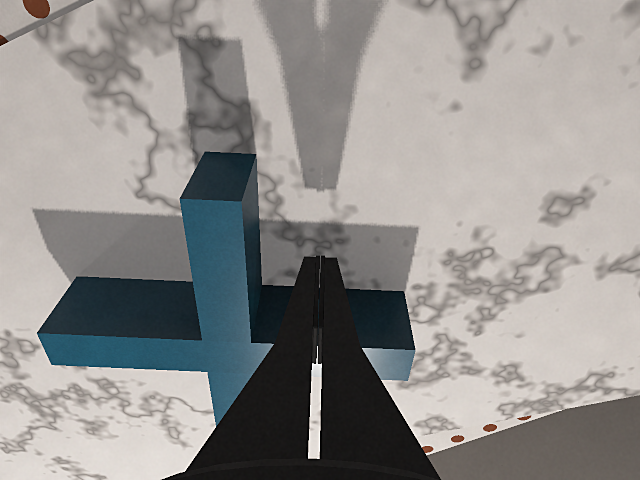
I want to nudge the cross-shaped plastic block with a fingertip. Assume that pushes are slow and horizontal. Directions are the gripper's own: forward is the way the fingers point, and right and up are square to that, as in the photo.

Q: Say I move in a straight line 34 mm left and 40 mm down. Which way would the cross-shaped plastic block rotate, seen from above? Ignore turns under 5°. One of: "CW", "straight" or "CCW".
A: straight

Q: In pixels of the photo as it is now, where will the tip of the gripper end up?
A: [225, 350]

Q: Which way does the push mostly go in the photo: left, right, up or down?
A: left
